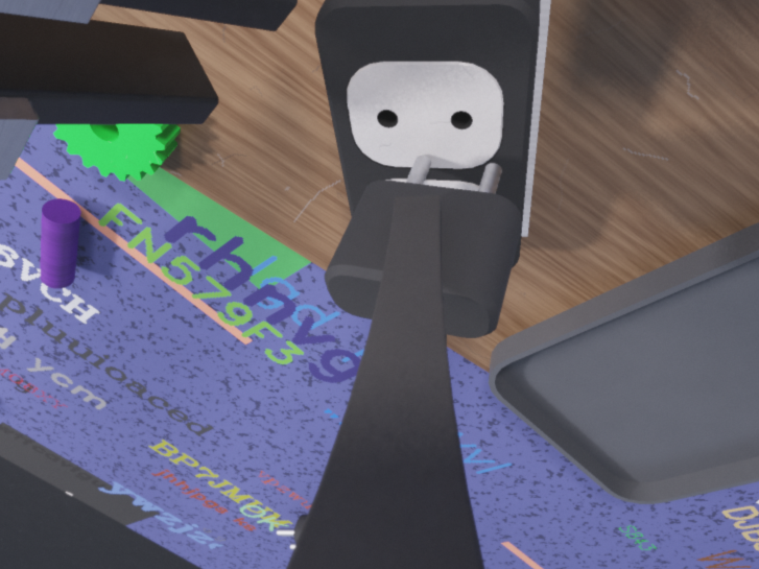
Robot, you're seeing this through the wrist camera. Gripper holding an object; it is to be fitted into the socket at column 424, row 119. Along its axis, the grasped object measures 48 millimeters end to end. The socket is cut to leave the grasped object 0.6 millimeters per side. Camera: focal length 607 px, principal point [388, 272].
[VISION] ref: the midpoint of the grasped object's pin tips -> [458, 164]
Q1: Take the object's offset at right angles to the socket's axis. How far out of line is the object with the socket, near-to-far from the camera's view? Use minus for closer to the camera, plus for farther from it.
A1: +11 mm
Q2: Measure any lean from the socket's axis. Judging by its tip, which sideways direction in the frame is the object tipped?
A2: Right
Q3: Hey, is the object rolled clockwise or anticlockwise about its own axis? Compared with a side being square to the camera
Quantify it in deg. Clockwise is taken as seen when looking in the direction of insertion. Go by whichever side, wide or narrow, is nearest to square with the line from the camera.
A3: Anticlockwise, 17°
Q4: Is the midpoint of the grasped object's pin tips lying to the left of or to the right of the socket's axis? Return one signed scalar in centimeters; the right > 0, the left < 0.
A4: 1.1
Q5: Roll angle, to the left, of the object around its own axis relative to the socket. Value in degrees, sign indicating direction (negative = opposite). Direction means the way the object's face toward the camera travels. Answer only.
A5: 1
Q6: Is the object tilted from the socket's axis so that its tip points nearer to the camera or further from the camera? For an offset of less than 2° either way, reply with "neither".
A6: Nearer
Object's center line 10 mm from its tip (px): [449, 189]
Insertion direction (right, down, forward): [0.18, -0.74, 0.64]
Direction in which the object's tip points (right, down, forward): [0.31, -0.76, 0.58]
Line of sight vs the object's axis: 43°
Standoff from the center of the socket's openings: 0.2 cm
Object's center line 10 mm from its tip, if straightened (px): [454, 189]
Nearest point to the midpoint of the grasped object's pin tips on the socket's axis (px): [423, 123]
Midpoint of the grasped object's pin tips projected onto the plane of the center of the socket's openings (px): [459, 160]
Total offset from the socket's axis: 1.5 cm
